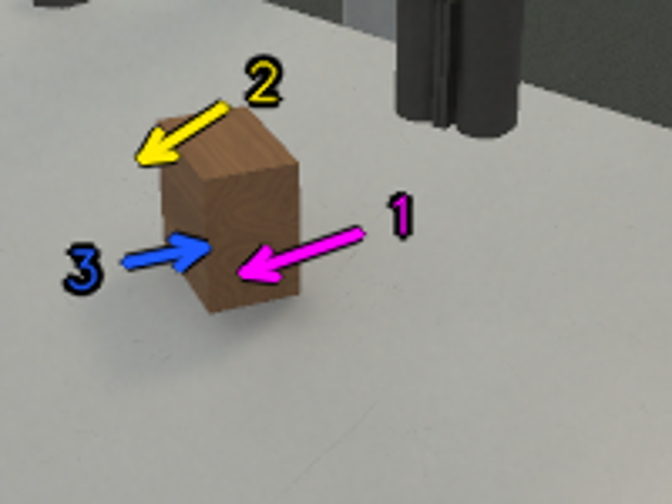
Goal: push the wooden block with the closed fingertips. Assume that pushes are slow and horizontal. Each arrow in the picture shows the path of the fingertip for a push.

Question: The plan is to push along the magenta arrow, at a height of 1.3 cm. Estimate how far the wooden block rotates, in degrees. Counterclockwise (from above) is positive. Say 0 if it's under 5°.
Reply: -52
